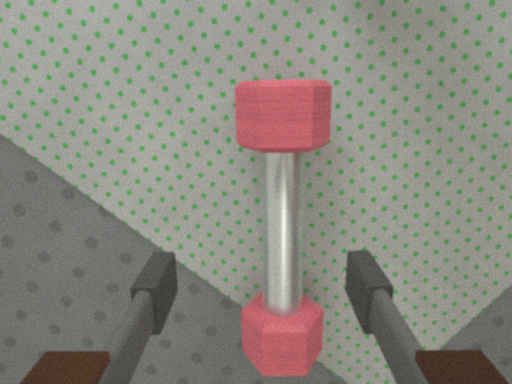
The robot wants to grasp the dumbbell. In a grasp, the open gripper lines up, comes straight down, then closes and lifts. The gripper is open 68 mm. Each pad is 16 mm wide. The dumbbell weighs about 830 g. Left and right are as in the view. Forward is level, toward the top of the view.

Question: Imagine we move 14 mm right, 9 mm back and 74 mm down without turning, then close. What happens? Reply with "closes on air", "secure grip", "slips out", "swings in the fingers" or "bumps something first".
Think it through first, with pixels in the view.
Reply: Open fingertips: [228, 228] and [341, 227]
Their height above the table: 19 mm
Way in: clear.
The fingers overlap it by 15 mm from their tips.
Width at the pads: 23 mm
Once gripped, the pads press on it head-on.
Weight: about 830 g
Center of mass: [282, 231], 1 mm horizontally from the middle of where it's gripped
The pads can hold that.
Answer: secure grip
